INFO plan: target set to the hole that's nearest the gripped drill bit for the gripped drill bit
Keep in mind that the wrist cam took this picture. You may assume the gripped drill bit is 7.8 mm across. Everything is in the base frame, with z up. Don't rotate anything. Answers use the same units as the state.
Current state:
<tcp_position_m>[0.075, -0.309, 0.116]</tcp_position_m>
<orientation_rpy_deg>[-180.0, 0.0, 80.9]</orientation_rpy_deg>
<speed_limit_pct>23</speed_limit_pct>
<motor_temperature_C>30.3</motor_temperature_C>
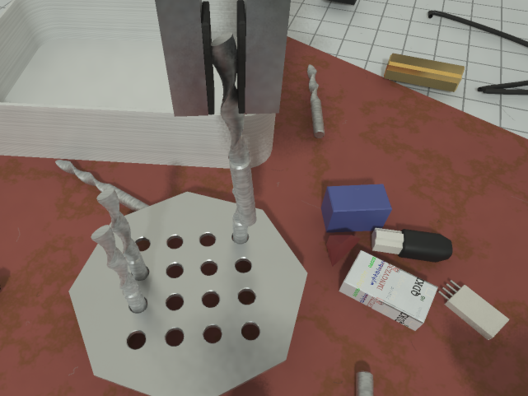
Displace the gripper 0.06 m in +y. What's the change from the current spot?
[0.000, 0.060, 0.000]
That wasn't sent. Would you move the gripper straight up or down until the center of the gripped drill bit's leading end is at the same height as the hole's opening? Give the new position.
[0.075, -0.309, 0.082]
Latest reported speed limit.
23%
